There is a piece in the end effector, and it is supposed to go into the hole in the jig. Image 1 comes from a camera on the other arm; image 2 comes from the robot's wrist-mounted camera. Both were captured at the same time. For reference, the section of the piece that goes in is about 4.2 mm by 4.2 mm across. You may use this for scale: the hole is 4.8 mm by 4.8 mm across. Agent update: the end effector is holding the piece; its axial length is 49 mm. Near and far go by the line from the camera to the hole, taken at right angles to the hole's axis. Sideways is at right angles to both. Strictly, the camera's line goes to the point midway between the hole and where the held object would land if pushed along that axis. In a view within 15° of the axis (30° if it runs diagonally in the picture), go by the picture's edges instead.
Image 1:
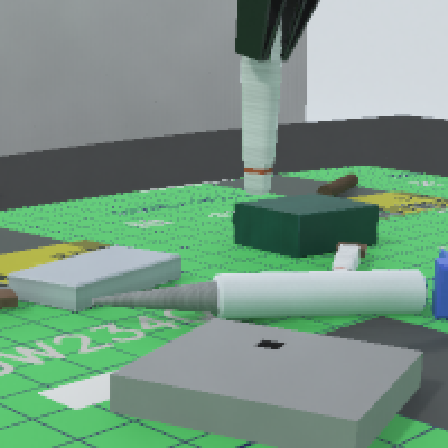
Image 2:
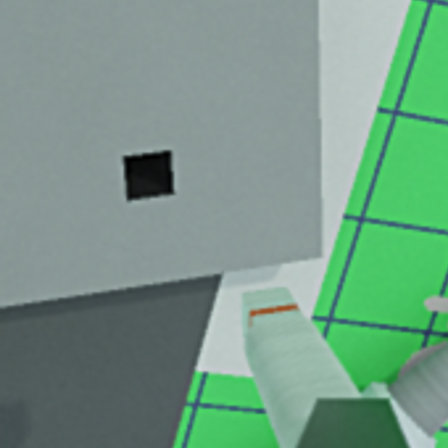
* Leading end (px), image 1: [257, 194]
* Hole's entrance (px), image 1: [270, 344]
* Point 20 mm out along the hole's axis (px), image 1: [273, 250]
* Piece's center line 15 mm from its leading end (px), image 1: [259, 120]
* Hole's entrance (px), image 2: [148, 175]
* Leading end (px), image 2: [261, 304]
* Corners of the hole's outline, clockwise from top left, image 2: [124, 157], [169, 151], [172, 193], [128, 199]
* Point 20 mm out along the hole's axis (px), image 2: [190, 257]
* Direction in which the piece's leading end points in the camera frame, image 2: [-0.30, -0.47, 0.83]
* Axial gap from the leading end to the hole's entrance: 31 mm
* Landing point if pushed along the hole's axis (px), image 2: [184, 170]
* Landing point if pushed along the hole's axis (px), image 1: [253, 342]
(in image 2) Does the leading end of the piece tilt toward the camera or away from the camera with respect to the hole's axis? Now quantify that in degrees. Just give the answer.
1° toward
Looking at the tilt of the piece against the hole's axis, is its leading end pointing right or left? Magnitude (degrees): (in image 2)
1° right
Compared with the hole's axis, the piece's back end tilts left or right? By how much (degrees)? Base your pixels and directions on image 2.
1° left
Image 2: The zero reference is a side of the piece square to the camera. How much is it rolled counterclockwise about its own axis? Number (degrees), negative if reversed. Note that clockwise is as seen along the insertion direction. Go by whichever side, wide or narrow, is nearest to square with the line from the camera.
-22
